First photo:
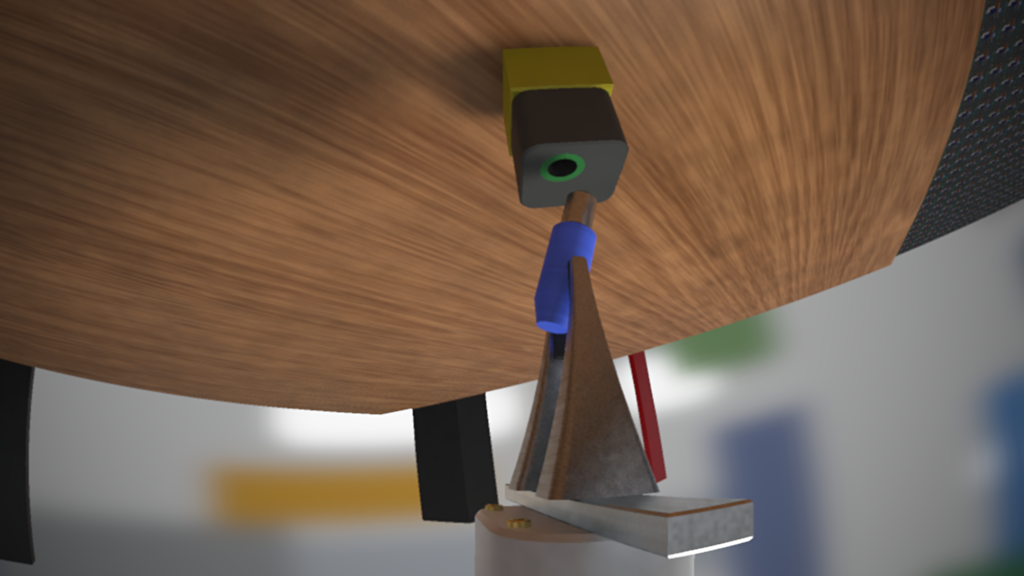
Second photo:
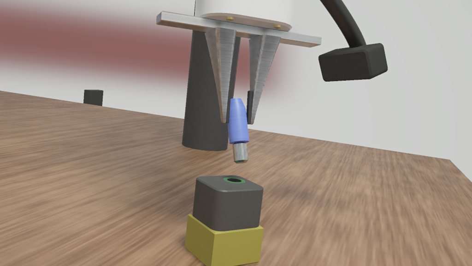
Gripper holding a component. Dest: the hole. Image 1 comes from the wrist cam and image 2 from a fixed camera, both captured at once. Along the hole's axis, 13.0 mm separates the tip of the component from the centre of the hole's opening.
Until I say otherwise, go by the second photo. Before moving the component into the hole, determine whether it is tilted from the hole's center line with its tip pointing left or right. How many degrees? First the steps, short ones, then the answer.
Tip at (241, 162)
30 mm back along its center line: (237, 119)
If it were straight, that would be at (246, 118)
The difference has a component of 9.5 px left
At about 1.49 px/mm, that's 9.5 / 1.49 = 6.4 mm
Its back end leans asin(6.4 / 30) = 12° that way, so its tip points right
So: right, 12°
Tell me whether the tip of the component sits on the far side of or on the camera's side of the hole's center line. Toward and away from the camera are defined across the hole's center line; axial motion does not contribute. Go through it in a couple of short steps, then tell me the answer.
The second photo: tip at (241, 162), hole at (234, 180)
The first photo: tip at (582, 196), hole at (562, 168)
Let g be the gap along the axis, d the offset away from the second photo's camera, and s the offset to the right in the second photo
s ≈ 3.4 mm
In the second photo it looks 12.0 mm out along the axis: 0.97 g + 0.24 d = 12.0
In the first photo it looks 4.2 mm across the axis (right is positive): -0.67 d + 0.75 s = 4.2
Solving: g = 13.0 mm, d = -2.5 mm
So: camera's side
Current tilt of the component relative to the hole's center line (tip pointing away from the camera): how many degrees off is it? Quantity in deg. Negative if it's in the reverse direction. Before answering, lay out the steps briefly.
If it were straight, the component would be seen about 79° from end-on
It's seen about 97° from end-on
Its back end leans 97 - 79 = 18° away from the camera, so its tip points towards the camera
So: -18
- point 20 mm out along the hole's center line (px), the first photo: (574, 219)
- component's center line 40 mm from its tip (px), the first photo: (555, 314)
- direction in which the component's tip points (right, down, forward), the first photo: [0.26, -0.90, 0.36]
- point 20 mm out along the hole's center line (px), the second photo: (237, 151)
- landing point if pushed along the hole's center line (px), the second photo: (239, 181)
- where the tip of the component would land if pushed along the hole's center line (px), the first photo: (574, 164)
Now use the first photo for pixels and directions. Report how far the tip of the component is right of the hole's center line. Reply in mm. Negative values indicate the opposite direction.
+4.2
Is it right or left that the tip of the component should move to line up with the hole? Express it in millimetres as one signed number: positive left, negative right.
+4.2
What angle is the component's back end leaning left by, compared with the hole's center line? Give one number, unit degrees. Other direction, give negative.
+21
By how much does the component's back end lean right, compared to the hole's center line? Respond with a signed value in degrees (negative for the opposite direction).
-21
